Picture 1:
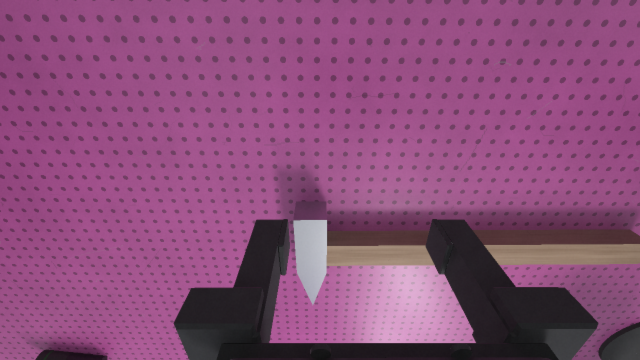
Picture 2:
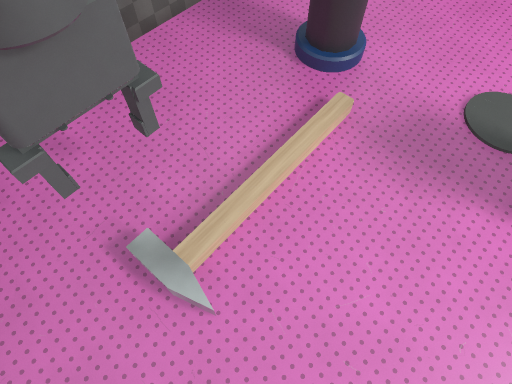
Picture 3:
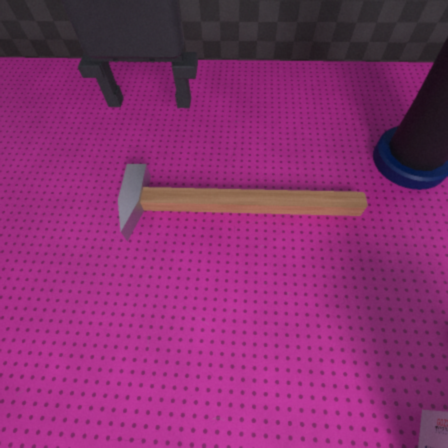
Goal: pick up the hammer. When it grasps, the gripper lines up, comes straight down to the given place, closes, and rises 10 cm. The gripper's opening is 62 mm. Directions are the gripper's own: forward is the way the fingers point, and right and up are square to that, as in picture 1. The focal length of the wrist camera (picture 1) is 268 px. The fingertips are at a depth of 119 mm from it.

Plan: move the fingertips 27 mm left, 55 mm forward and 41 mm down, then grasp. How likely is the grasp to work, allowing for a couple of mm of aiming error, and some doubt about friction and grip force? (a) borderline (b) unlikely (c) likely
b

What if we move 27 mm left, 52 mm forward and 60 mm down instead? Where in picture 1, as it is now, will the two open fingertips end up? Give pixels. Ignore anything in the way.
(263, 250) and (348, 250)

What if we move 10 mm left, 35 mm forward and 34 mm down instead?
(281, 239) and (381, 239)
